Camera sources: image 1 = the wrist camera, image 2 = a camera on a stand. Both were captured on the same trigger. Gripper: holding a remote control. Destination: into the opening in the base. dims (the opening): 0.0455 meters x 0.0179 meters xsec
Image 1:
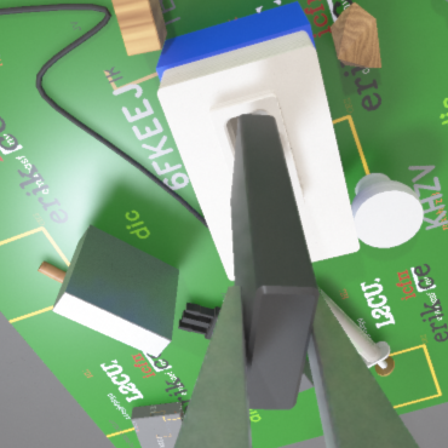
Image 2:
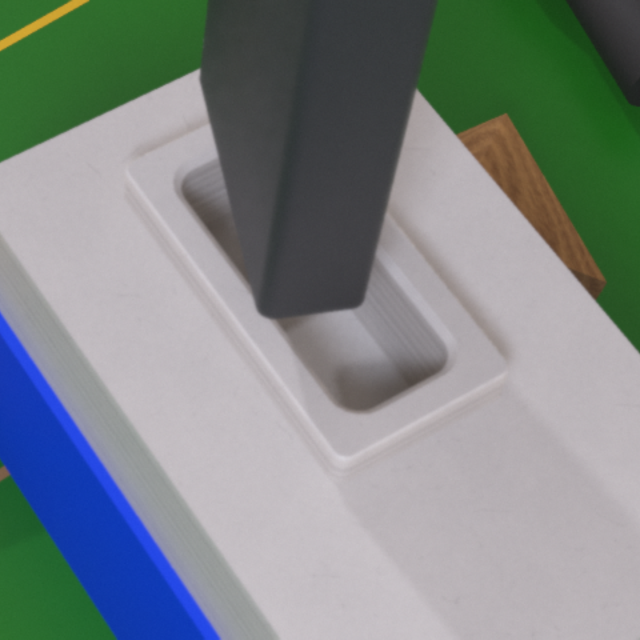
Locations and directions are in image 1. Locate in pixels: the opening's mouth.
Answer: [259, 161]
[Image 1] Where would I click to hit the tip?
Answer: [251, 161]
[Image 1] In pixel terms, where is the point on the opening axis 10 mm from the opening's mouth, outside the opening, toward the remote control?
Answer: [260, 173]
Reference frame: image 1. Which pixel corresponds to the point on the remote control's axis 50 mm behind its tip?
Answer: [261, 235]
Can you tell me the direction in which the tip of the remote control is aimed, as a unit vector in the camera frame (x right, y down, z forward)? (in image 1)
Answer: [-0.04, -0.48, 0.88]
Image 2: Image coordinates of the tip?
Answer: [278, 189]
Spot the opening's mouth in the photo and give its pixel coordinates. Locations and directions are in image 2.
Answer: [312, 264]
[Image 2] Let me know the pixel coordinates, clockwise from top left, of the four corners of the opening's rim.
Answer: [171, 175], [276, 124], [460, 357], [351, 415]
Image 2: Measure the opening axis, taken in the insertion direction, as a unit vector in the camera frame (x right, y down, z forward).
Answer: [-0.02, 0.53, 0.85]
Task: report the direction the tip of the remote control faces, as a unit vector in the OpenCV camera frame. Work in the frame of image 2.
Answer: [-0.04, 0.53, 0.85]
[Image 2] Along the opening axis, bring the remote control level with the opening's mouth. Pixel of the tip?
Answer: [272, 233]
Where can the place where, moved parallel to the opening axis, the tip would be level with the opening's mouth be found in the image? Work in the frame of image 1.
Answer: [250, 148]
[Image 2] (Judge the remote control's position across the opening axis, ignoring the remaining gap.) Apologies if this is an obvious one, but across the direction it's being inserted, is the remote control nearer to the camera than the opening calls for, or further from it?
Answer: further
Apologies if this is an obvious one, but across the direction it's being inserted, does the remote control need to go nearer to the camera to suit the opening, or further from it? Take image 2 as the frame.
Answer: nearer
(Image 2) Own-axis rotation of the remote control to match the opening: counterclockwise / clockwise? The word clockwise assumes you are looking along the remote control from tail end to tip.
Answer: Counterclockwise
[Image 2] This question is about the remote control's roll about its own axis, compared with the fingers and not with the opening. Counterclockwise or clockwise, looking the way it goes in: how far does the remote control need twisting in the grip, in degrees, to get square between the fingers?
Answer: counterclockwise, 7 degrees
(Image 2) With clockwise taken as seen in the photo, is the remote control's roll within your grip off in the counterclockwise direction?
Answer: No
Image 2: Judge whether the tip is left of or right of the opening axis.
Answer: Left
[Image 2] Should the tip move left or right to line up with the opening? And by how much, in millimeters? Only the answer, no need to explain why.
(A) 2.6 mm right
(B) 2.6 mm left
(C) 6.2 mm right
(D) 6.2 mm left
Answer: C
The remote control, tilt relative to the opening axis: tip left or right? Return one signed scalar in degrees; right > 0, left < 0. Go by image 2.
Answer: -1
